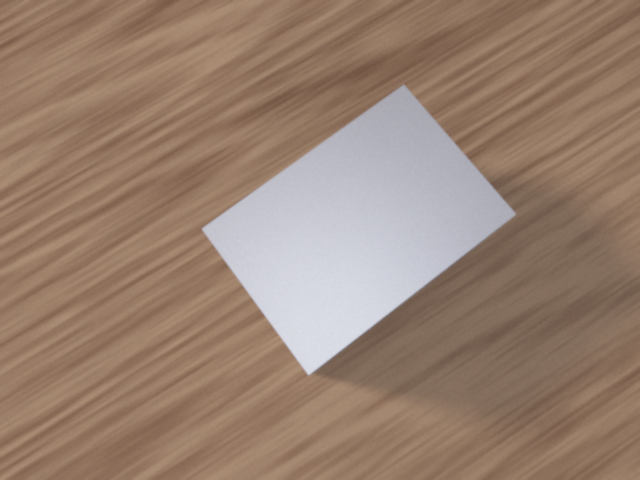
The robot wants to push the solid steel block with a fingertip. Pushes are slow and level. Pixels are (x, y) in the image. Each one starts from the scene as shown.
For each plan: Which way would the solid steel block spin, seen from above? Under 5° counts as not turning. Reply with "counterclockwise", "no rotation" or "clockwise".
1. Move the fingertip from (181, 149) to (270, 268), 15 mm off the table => counterclockwise
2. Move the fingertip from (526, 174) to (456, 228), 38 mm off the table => clockwise
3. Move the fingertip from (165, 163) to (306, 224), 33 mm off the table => counterclockwise
